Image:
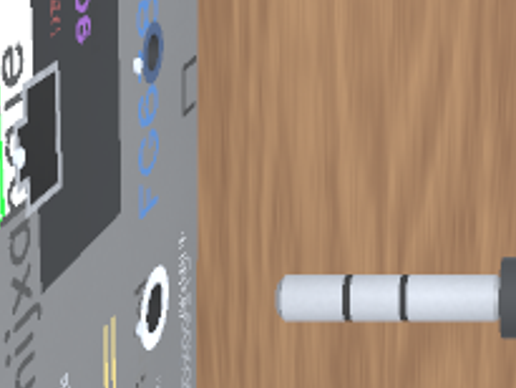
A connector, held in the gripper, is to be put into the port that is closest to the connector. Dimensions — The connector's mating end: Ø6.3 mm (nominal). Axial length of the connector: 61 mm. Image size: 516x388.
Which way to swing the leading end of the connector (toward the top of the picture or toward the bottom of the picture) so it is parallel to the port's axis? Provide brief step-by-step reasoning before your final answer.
Leading end at (279, 297)
30 mm back along its center line: (502, 297)
If it were straight, that would be at (502, 318)
The difference has a component of 20.5 px toward the top of the picture
At about 7.44 px/mm, that's 20.5 / 7.44 = 2.8 mm
Its back end leans asin(2.8 / 30) = 5° that way, so its leading end points toward the bottom of the picture
=> up
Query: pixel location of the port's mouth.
(154, 307)
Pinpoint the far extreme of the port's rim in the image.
(162, 308)
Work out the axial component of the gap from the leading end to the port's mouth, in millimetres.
16.2 mm
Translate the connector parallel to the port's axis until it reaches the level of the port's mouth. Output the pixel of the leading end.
(157, 286)
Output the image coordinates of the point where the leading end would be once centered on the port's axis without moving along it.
(276, 319)
